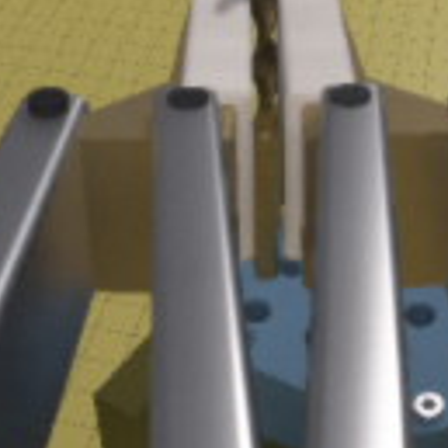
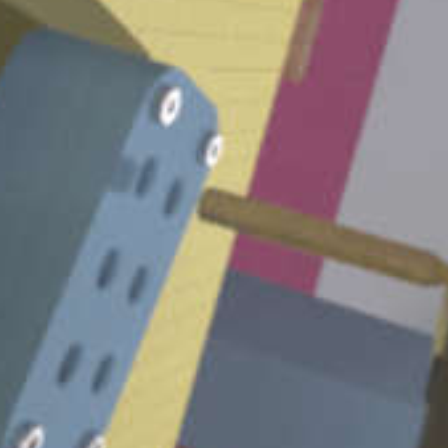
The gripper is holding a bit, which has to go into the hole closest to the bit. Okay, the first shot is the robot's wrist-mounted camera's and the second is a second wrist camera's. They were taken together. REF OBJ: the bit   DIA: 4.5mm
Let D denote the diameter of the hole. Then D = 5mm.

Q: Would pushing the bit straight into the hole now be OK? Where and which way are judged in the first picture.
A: No. Swing the bit's back end 3° toward the viewer, pivoting on its leading end. Move the bit 1.8 mm to the left and 2.0 mm toward the viewer. Then slide it straight in.

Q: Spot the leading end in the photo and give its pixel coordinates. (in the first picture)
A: (266, 273)

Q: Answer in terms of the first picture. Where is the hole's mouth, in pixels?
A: (255, 310)

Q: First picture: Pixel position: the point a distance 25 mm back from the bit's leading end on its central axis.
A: (265, 155)

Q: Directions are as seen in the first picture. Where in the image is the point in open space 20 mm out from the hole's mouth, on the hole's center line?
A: (255, 227)

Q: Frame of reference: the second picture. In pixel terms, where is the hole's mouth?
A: (147, 177)

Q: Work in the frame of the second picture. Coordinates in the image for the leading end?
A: (202, 202)

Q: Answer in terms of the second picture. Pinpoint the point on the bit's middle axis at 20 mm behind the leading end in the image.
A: (352, 247)

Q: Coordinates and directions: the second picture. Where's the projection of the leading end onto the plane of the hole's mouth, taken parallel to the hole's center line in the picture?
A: (151, 185)

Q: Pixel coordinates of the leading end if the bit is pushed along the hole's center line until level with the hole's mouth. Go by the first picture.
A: (266, 301)

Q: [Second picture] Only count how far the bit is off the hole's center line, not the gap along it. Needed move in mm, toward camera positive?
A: 2.6 mm

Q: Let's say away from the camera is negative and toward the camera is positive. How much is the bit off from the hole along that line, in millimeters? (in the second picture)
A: -2.6 mm

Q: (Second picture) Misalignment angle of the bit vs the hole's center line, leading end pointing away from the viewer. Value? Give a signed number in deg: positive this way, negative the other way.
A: -2
